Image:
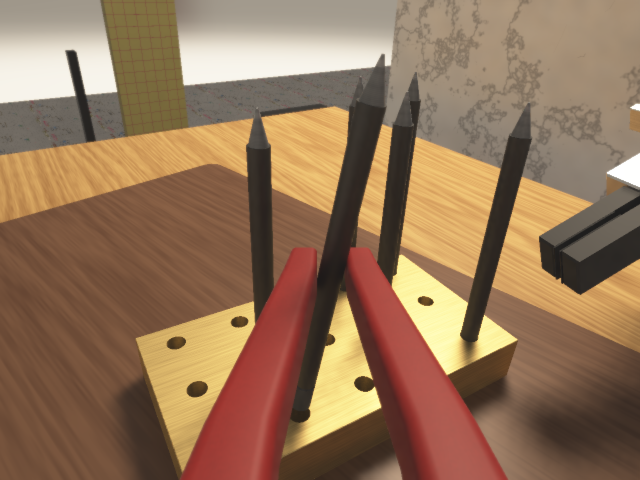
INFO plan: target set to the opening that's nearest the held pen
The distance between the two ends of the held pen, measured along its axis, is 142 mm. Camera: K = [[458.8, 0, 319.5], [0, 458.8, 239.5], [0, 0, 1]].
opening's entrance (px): (299, 413)
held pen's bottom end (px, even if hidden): (299, 404)
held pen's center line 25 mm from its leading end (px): (309, 362)
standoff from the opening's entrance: 0.7 mm
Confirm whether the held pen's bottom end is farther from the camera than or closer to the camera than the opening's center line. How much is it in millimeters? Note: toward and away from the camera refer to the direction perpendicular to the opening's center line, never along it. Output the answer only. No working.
4.3 mm farther
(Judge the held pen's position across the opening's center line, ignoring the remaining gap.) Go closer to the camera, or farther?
Closer.
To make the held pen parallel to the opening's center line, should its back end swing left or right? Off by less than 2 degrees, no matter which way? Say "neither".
left
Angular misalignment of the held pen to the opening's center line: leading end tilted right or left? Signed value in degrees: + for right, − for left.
-8
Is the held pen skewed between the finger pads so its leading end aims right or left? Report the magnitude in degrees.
10 degrees left
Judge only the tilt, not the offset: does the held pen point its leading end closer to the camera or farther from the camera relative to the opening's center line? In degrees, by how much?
1 degree farther
